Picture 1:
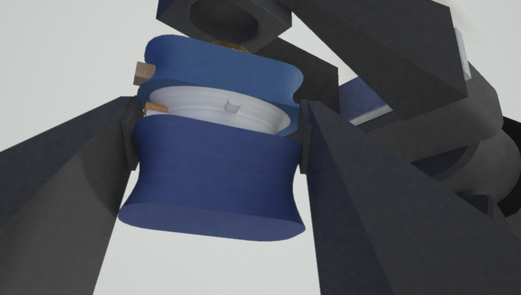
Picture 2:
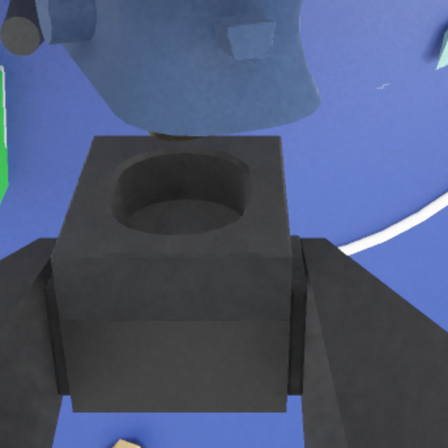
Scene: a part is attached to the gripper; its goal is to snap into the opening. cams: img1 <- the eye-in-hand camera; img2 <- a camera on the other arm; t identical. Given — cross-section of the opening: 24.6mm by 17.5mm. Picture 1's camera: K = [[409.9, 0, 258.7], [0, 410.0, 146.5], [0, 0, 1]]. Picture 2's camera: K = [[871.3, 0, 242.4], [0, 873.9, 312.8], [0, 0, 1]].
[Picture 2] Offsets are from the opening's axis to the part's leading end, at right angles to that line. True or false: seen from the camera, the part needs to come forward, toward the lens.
False
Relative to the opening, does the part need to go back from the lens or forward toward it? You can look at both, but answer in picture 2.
Back from the lens, 2 mm.
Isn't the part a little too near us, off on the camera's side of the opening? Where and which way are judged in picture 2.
Yes
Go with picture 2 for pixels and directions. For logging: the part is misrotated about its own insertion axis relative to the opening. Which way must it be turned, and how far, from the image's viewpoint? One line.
clockwise 22 degrees
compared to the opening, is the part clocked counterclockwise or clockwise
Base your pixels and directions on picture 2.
counterclockwise
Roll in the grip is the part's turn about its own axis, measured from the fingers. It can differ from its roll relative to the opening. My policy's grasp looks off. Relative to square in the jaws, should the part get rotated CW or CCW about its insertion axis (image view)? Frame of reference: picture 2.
CCW
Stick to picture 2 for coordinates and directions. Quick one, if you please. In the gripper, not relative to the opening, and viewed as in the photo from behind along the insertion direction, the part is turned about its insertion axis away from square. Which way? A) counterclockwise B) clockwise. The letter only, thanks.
B
